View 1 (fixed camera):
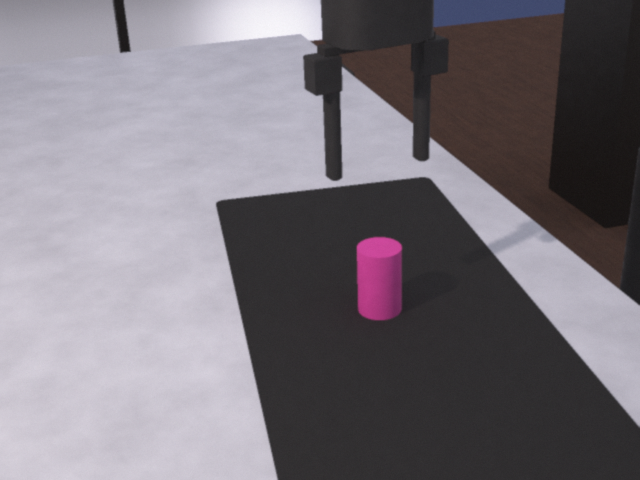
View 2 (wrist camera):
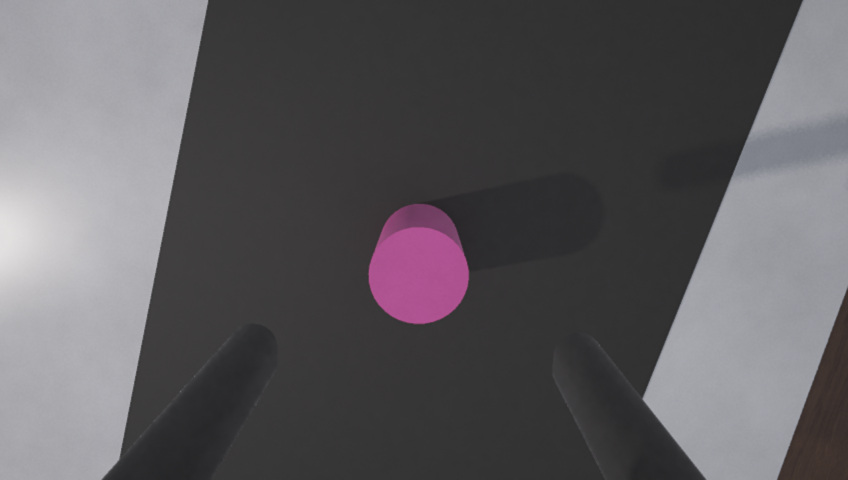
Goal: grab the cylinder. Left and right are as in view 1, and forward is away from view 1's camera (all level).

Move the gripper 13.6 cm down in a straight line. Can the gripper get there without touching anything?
No.
